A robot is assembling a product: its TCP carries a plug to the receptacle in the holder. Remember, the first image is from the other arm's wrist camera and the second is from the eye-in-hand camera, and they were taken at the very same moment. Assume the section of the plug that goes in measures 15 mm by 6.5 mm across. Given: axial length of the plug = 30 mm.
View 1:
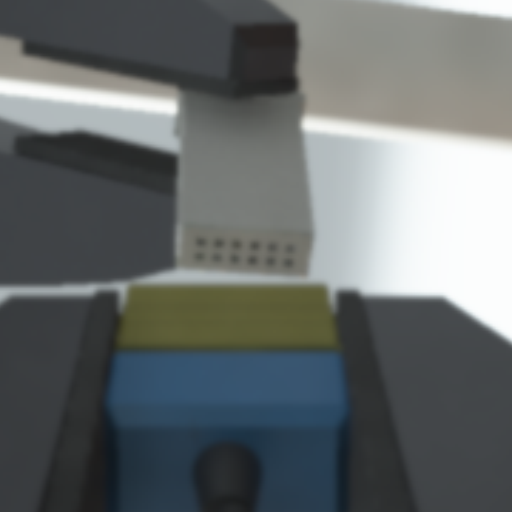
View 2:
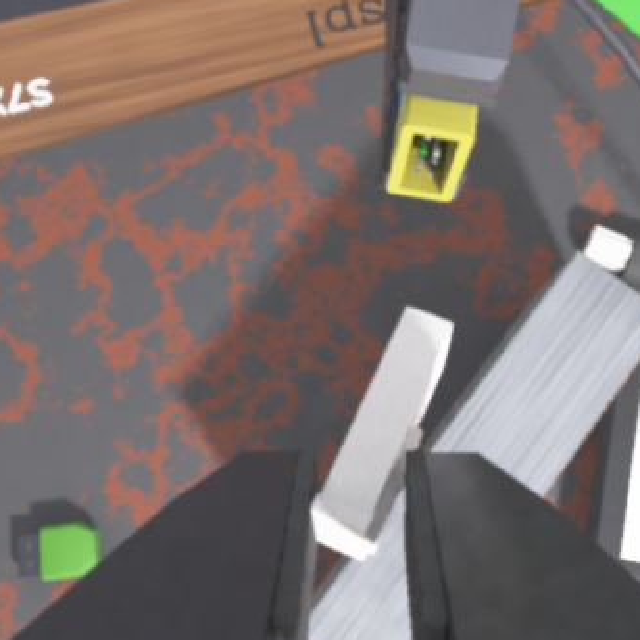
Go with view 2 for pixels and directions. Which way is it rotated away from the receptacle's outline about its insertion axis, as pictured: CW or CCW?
CCW
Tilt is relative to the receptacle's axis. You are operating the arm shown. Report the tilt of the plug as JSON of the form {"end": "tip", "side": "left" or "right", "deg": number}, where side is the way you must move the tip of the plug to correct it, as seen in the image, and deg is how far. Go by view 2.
{"end": "tip", "side": "left", "deg": 16}
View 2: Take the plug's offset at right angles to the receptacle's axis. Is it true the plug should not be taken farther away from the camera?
Yes
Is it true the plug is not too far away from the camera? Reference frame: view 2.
No
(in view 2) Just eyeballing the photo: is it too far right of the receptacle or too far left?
It's too far right.
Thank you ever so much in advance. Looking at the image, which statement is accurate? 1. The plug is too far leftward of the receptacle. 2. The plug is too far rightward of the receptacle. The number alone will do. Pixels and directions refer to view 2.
2
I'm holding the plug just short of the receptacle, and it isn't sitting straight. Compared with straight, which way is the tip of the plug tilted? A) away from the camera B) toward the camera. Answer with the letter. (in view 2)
A
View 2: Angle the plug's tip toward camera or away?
toward
